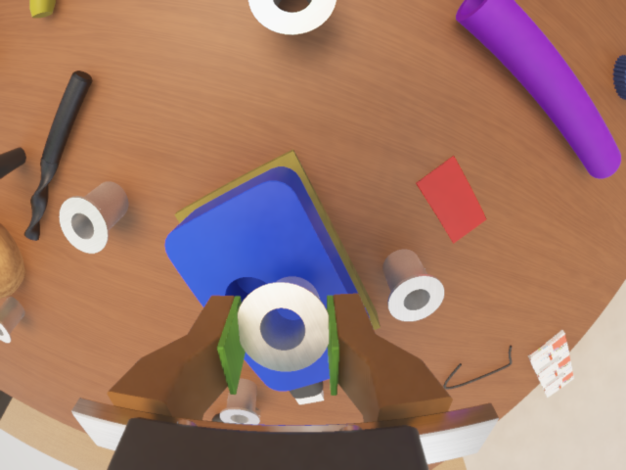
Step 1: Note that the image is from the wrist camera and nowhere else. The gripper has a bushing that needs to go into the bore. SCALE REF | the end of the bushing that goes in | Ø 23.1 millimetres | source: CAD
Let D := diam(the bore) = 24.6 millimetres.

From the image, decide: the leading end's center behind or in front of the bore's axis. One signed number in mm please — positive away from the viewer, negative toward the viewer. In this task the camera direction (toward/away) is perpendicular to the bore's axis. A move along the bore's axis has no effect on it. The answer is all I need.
-10

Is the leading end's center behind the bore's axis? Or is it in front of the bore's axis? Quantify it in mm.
10 mm in front

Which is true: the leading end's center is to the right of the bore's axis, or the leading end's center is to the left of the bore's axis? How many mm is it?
19 mm right

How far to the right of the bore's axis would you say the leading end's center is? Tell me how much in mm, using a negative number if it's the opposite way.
19

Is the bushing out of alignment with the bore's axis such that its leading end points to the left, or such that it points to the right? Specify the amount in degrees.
6° right

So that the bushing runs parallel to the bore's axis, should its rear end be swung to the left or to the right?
Right

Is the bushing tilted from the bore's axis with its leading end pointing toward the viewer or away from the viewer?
Away
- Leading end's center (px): (292,303)
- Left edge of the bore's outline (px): (225,293)
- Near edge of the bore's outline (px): (254,277)
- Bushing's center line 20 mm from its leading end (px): (287,317)
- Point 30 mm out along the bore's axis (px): (237,342)
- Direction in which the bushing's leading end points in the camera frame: [0.04, -0.06, 1.00]
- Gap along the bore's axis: 10 mm
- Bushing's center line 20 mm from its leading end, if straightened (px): (289,333)
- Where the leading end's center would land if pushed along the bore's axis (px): (294,290)
